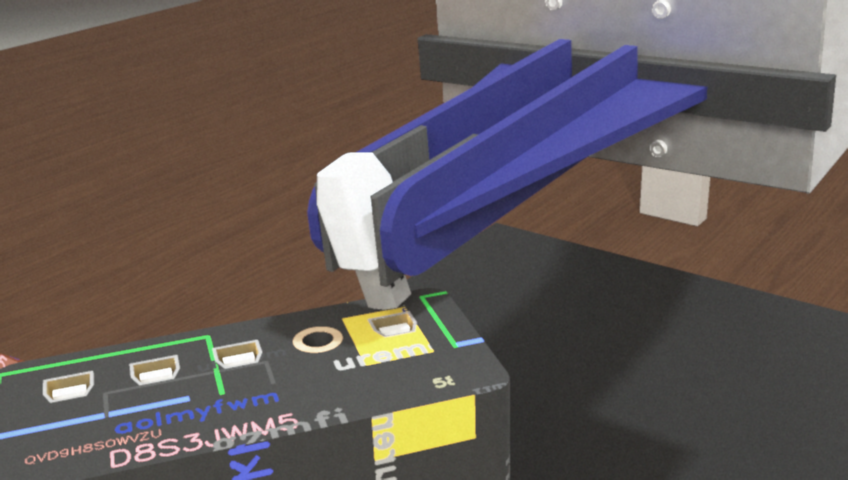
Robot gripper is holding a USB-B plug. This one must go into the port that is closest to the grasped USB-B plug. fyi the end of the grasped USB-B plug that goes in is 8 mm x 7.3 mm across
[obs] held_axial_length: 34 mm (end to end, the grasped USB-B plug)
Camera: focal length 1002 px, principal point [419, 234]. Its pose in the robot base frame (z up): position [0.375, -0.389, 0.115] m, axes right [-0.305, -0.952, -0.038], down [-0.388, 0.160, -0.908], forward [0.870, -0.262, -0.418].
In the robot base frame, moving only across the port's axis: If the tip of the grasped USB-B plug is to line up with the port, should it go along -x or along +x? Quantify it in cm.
-x, 0.2 cm

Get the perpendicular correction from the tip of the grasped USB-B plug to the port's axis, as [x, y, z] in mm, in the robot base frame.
[-1.9, 0.2, 0.0]

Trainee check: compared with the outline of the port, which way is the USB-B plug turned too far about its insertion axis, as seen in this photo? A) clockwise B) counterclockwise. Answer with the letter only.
B

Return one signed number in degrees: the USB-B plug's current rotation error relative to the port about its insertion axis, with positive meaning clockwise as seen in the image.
-36.6

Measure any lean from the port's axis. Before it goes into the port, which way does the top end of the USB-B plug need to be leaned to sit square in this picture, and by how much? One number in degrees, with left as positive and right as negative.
-13.9°

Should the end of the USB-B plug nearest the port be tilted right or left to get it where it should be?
left

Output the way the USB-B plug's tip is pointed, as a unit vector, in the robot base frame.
[-0.07, -0.23, -0.97]

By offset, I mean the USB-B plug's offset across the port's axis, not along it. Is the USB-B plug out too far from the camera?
Yes

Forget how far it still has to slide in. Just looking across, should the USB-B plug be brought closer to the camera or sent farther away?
closer

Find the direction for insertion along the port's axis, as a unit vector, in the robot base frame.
[0.00, 0.00, -1.00]
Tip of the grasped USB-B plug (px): [391, 300]
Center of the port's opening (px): [394, 324]
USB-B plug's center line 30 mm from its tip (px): [350, 180]
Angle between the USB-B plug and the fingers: 96.2°
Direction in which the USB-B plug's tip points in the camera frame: [0.28, 0.87, 0.41]
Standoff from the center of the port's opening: 0.5 cm
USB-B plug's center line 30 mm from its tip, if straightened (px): [384, 174]
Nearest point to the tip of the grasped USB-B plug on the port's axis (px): [393, 304]
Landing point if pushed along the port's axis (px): [392, 320]
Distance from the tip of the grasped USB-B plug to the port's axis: 0.2 cm
